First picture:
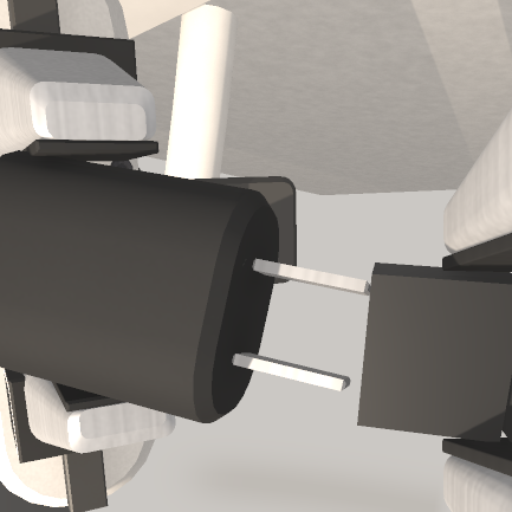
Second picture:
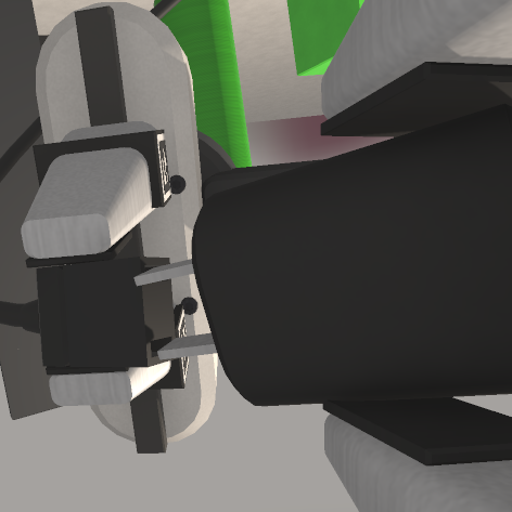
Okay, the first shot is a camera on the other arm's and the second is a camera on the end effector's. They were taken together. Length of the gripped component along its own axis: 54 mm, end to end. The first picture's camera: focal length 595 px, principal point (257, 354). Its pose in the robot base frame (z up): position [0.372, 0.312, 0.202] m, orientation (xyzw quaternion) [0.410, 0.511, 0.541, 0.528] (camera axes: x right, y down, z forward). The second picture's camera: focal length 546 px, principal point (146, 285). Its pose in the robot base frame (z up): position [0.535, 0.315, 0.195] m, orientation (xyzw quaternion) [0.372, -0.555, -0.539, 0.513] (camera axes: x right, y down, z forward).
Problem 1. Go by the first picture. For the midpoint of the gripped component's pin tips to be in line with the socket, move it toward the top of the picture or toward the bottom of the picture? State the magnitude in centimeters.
Down, 0.05 cm

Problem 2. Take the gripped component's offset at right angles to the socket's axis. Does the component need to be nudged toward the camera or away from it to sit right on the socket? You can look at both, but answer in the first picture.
Toward it

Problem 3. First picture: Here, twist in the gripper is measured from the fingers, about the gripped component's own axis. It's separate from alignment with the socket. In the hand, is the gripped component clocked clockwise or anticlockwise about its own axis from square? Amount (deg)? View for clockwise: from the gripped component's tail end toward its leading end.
Anticlockwise, 14 deg

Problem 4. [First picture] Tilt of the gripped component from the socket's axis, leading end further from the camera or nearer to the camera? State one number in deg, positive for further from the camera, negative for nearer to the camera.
-3

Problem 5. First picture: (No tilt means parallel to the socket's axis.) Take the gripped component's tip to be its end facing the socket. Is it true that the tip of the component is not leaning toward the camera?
No

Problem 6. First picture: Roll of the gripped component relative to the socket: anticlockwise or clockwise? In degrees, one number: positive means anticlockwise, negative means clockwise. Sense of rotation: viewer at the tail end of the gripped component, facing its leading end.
+14

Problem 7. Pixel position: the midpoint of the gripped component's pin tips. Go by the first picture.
(358, 337)

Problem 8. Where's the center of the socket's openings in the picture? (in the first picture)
(366, 341)

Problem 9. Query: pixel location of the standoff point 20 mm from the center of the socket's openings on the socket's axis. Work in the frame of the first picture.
(211, 326)

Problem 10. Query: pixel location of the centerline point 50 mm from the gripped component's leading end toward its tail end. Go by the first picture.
(32, 264)

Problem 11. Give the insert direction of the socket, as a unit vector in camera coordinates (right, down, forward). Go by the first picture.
[0.97, 0.10, -0.20]

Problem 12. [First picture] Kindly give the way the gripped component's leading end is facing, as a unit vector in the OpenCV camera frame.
[0.94, 0.23, -0.25]

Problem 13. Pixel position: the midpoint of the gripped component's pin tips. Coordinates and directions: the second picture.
(155, 313)

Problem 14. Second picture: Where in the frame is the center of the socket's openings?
(159, 309)

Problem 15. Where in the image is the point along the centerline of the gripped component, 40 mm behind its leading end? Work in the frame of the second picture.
(416, 266)

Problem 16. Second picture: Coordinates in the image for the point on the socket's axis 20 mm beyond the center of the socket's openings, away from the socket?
(272, 303)

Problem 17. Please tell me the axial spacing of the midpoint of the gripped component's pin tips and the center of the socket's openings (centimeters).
0.11 cm

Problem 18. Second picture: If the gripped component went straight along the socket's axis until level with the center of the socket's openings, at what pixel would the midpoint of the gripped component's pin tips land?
(149, 313)

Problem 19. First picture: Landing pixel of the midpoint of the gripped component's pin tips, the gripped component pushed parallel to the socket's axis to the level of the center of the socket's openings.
(367, 337)
